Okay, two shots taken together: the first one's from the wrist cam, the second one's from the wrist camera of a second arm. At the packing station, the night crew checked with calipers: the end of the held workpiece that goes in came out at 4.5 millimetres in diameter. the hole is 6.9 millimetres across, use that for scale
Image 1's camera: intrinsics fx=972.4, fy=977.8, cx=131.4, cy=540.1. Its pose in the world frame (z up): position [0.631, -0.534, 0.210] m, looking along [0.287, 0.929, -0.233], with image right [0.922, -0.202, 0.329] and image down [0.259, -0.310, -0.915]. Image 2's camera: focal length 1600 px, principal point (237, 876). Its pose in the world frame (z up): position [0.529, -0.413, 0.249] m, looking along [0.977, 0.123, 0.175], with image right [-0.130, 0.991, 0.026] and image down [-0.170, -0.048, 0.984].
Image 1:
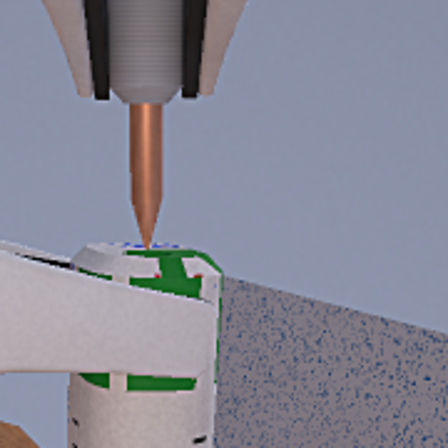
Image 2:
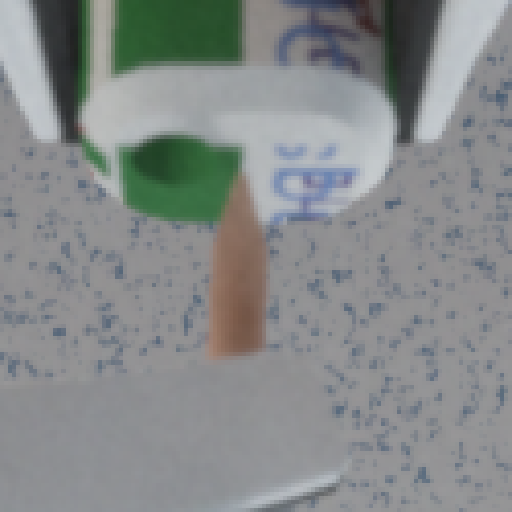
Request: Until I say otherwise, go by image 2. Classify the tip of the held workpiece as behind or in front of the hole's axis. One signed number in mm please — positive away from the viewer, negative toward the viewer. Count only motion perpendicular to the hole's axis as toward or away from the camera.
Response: 2
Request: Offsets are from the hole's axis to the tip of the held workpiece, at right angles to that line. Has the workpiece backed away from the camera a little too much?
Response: Yes
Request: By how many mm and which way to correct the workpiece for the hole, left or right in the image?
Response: 5 mm left
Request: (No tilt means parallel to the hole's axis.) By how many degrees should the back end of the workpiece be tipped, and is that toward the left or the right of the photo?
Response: 2°, toward the right.
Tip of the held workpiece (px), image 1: (146, 248)
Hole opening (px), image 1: (147, 253)
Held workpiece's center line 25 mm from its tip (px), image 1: (145, 49)
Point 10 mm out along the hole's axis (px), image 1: (149, 175)
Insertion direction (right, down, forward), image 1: [-0.03, 0.93, 0.37]
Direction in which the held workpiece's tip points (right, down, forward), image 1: [0.01, 0.91, 0.42]
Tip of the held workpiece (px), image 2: (242, 175)
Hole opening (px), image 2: (174, 160)
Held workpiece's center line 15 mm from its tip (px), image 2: (236, 347)
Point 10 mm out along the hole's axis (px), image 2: (174, 279)
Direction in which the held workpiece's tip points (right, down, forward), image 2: [0.03, -0.98, 0.21]
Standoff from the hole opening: 0 mm
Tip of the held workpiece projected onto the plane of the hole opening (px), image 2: (242, 173)
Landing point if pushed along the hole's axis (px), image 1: (146, 249)
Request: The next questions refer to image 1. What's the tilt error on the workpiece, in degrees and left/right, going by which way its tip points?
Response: 2° right
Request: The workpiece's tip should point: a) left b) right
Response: a
